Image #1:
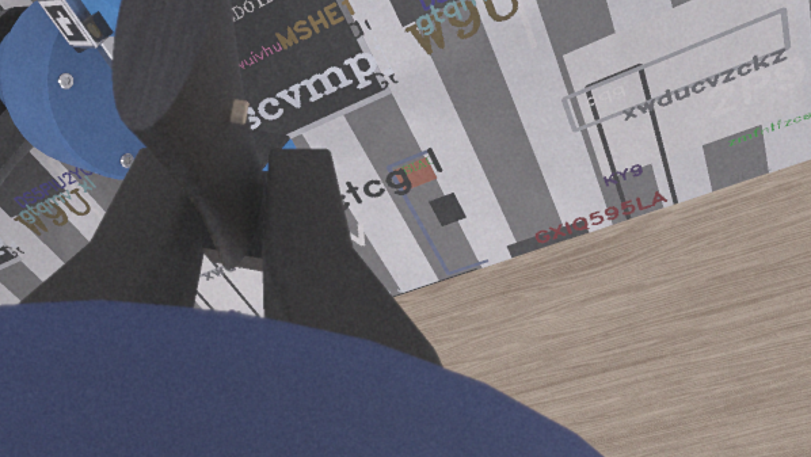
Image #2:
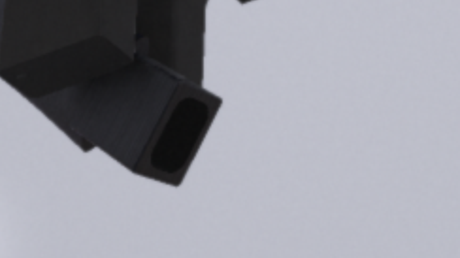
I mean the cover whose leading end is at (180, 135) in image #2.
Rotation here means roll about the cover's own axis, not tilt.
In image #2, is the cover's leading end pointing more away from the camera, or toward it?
toward
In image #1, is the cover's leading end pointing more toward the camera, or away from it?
away
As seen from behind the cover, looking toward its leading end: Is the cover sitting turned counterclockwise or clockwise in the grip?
clockwise
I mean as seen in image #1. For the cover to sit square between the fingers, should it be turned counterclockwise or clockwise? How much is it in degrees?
counterclockwise, 10°
